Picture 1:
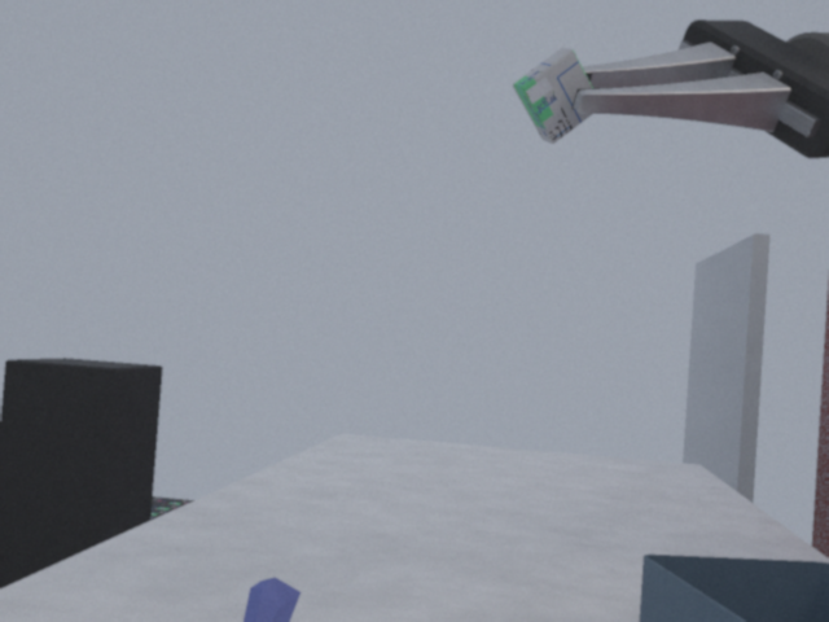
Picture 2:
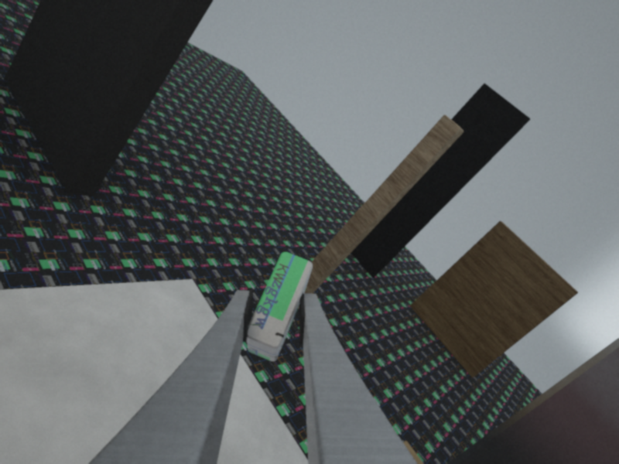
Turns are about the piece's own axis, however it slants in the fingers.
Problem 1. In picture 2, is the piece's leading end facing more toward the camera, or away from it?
Away

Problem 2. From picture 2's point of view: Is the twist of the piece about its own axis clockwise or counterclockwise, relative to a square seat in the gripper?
Clockwise
